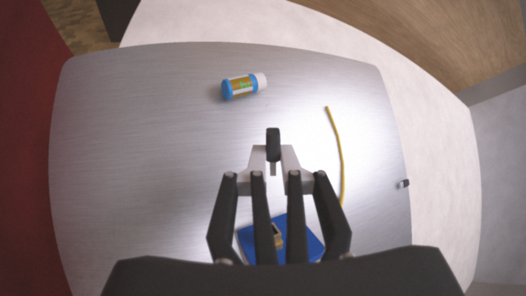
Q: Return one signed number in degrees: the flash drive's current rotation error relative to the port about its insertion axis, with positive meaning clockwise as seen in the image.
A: 25
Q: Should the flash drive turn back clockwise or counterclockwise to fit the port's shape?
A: counterclockwise
